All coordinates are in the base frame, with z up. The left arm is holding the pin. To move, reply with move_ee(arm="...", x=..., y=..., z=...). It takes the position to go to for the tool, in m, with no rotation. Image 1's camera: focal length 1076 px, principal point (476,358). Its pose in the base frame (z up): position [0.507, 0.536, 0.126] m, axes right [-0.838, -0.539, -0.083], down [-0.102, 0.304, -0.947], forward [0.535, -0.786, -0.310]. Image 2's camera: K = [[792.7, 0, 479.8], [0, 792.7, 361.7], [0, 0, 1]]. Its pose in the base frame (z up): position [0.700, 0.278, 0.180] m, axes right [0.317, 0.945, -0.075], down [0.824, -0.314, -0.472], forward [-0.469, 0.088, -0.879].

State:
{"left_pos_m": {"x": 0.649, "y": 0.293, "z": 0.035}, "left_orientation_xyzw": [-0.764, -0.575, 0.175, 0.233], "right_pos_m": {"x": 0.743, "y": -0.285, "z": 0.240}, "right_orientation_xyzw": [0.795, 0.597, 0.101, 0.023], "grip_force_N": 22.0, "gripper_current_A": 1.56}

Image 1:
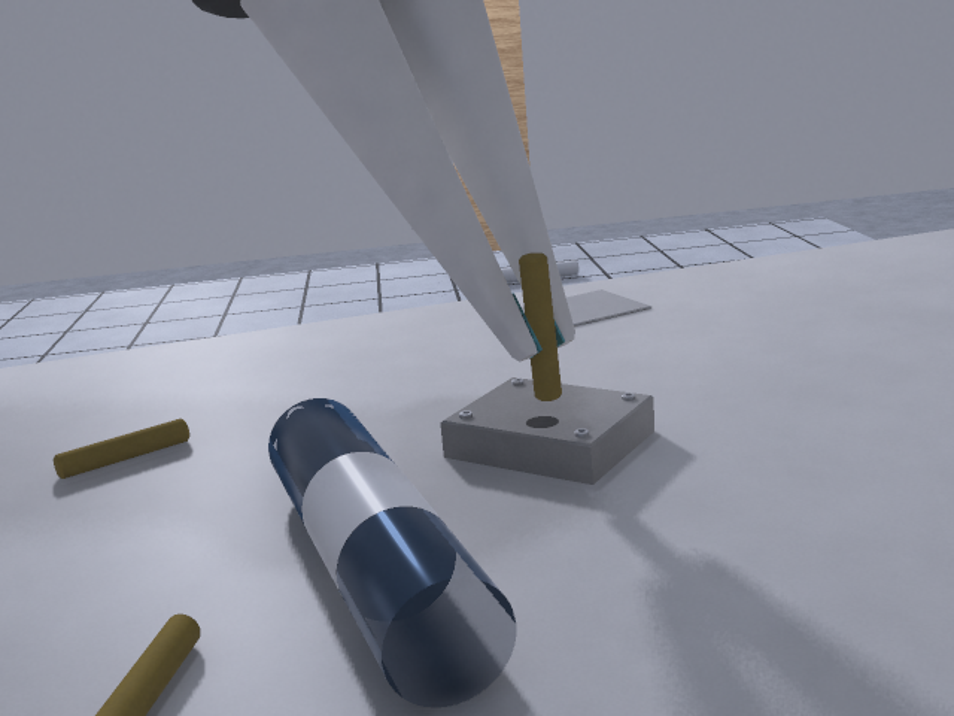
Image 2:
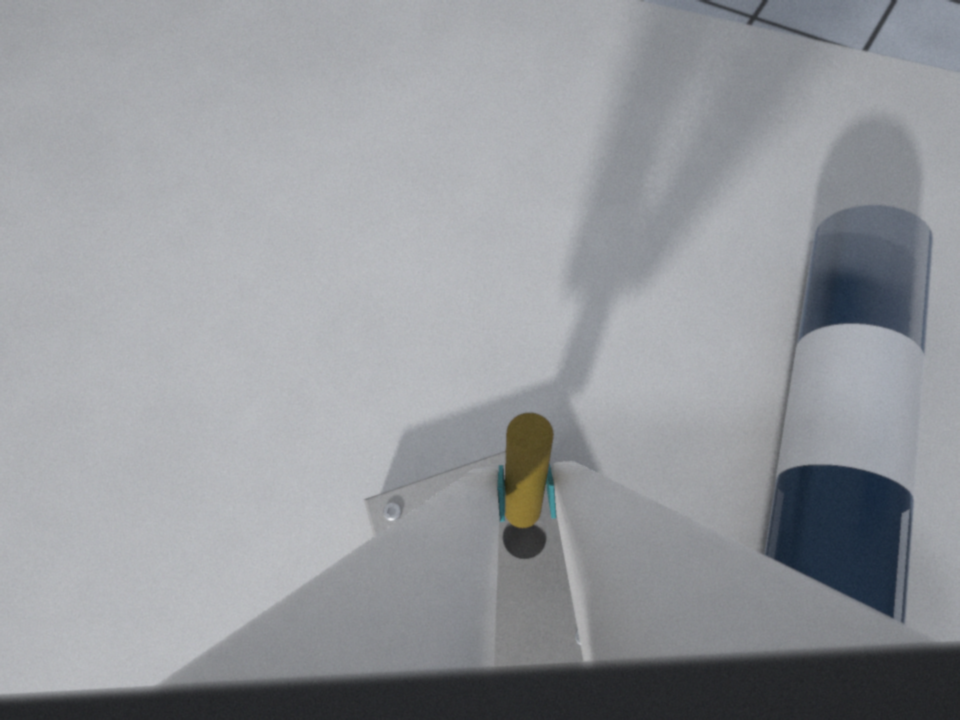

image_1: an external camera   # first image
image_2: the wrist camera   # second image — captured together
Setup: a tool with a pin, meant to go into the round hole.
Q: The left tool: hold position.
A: move_ee(arm="left", x=0.649, y=0.293, z=0.035)

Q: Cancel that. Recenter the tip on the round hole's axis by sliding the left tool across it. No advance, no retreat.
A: move_ee(arm="left", x=0.652, y=0.292, z=0.035)

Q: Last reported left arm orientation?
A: [-0.764, -0.575, 0.175, 0.233]
